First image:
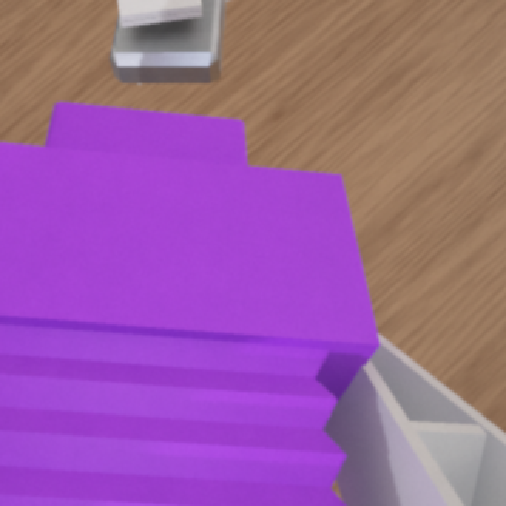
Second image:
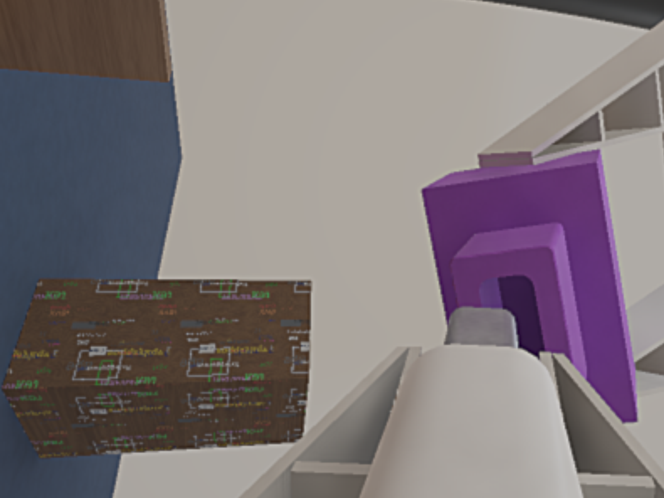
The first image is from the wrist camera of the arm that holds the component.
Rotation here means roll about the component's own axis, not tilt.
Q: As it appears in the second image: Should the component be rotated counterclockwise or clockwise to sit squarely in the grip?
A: Clockwise

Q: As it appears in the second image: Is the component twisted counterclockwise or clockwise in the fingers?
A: Counterclockwise

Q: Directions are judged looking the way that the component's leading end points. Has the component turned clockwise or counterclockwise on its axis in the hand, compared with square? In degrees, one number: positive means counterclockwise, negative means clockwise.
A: -2

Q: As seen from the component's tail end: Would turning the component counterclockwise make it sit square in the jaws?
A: Yes
